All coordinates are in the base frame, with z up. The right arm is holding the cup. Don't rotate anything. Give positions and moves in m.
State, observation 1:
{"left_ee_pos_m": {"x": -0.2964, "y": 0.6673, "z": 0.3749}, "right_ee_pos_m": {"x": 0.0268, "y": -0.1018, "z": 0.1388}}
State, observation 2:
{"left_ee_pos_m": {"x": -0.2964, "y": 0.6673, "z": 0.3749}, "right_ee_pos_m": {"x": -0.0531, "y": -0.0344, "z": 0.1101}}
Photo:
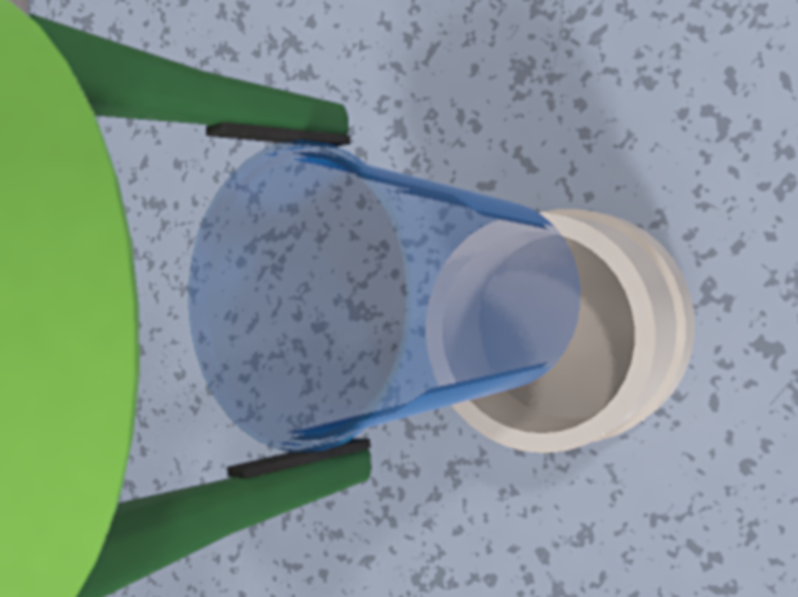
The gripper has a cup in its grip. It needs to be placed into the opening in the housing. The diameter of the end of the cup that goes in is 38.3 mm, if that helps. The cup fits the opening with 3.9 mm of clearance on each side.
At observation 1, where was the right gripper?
{"x": 0.0268, "y": -0.1018, "z": 0.1388}
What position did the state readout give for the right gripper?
{"x": -0.0531, "y": -0.0344, "z": 0.1101}
